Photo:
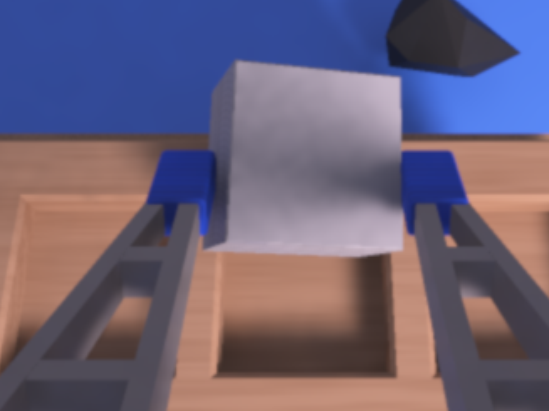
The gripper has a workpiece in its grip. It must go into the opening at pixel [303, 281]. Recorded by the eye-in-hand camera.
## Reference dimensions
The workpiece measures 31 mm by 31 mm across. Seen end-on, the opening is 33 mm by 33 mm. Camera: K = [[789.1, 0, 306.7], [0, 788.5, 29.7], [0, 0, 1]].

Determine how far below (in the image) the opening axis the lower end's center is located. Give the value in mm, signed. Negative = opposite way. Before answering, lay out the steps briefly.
Lower end at x=283, y=174, opening at x=303, y=281
Gap along the axis ≈ 8.0 mm
Pushed straight in, it lands at x=284, y=186
Its miss has a component of 95.8 px up in the image
Scale that way ≈ 4.9 px/mm
Offset = 95.8 / 4.9 = 19.6 mm
So: -19.6
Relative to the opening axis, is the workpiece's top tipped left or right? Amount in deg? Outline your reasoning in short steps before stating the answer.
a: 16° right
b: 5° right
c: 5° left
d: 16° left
Lower end at x=283, y=174
20 mm back along its center line: x=311, y=158
If it were straight, that would be at x=280, y=139
The difference has a component of 30.9 px right
At about 5.6 px/mm, that's 30.9 / 5.6 = 5.5 mm
Its top leans asin(5.5 / 20) = 16° that way, so its lower end points left
So: a
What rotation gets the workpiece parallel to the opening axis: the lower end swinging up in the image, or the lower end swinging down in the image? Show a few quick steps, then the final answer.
Lower end at x=283, y=174
20 mm back along its center line: x=311, y=158
If it were straight, that would be at x=280, y=139
The difference has a component of 16.8 px down in the image
At about 5.33 px/mm, that's 16.8 / 5.33 = 3.2 mm
Its top leans asin(3.2 / 20) = 9° that way, so its lower end points up in the image
So: down
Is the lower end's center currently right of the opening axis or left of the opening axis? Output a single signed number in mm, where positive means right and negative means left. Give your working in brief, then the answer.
Lower end at x=283, y=174, opening at x=303, y=281
Gap along the axis ≈ 8.0 mm
Pushed straight in, it lands at x=284, y=186
Its miss has a component of 20.1 px left
Scale that way ≈ 4.89 px/mm
Offset = 20.1 / 4.89 = 4.1 mm
So: -4.1
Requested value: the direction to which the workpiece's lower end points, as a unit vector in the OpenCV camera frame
[-0.28, 0.31, 0.91]
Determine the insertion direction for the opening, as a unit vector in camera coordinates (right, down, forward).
[0.00, 0.47, 0.88]
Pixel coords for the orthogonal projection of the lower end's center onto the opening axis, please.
x=303, y=273
